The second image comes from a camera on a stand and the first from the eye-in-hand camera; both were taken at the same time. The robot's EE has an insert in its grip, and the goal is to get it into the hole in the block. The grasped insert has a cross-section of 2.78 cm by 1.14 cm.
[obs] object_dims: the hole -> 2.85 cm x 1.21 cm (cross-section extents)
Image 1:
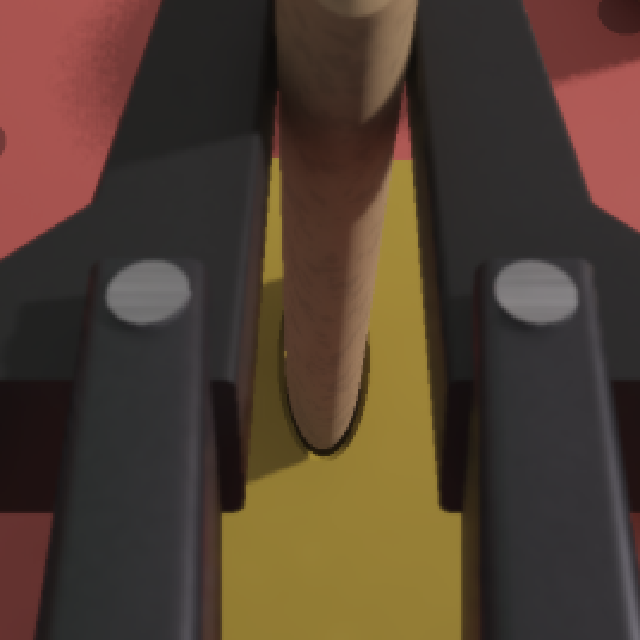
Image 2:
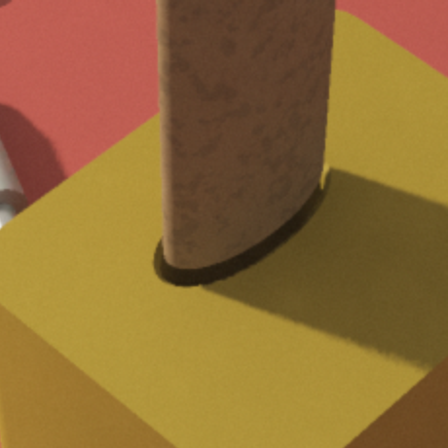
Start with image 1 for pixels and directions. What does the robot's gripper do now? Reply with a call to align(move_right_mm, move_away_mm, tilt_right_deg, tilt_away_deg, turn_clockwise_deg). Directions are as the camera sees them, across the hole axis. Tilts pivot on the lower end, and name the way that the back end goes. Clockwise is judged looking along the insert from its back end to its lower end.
align(0.1, 0.1, 0, 0, 0)
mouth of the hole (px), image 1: [323, 354]
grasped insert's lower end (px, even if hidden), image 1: [323, 352]
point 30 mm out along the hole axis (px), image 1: [328, 282]
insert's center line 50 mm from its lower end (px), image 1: [331, 217]
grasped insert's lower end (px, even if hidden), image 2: [244, 212]
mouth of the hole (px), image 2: [243, 217]
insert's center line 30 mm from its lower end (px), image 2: [249, 42]
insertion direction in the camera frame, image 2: [-0.04, 0.55, 0.83]
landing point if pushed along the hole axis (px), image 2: [244, 217]
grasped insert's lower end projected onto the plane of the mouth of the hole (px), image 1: [323, 354]
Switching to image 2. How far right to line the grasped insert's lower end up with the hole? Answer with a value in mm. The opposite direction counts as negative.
-0.1
